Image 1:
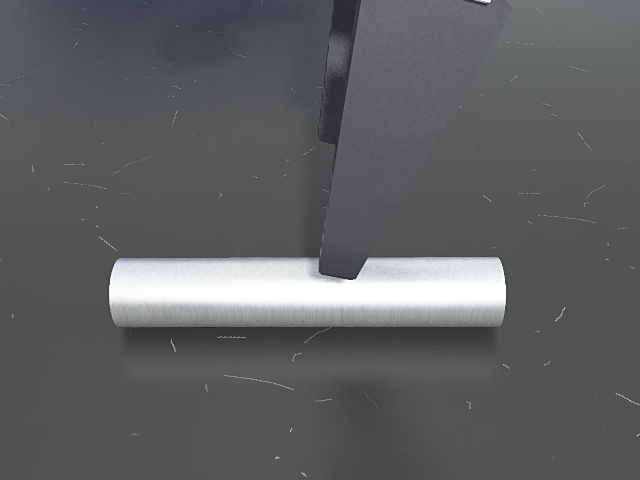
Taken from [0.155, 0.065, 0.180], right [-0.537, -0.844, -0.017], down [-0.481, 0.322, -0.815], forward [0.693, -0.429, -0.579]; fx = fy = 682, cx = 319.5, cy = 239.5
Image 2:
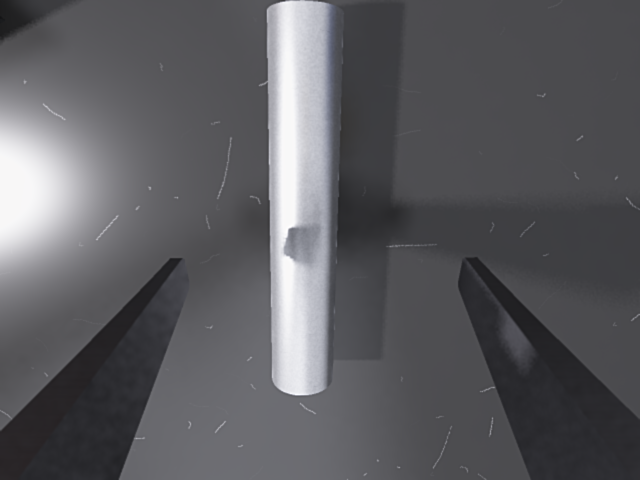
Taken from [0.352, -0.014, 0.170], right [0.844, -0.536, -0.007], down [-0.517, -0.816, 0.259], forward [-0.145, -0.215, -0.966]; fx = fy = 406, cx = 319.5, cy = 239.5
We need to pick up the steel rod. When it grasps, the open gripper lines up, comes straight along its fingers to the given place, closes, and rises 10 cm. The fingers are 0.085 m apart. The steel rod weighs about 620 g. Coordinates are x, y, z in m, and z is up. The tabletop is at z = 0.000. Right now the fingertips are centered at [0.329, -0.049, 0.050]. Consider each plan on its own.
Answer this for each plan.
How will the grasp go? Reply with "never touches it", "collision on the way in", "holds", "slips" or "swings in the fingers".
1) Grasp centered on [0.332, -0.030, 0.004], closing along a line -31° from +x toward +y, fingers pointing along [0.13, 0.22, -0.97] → holds
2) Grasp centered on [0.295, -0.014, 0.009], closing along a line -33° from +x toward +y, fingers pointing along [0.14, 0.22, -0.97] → collision on the way in
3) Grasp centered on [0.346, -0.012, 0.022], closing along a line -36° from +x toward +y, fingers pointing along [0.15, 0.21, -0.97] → slips
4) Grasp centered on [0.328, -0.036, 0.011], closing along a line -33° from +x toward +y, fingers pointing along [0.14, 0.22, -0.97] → holds
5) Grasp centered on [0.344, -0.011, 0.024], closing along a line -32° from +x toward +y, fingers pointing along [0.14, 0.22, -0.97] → slips
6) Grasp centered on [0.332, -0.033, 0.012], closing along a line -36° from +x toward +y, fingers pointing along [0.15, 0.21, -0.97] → holds
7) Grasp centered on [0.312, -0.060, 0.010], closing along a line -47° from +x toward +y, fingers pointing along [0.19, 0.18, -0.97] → swings in the fingers
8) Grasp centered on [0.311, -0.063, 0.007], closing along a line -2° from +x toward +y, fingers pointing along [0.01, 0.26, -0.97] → swings in the fingers
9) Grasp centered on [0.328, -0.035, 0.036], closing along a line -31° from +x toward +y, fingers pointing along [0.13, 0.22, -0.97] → never touches it
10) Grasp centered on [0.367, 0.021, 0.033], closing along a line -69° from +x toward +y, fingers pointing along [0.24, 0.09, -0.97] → never touches it
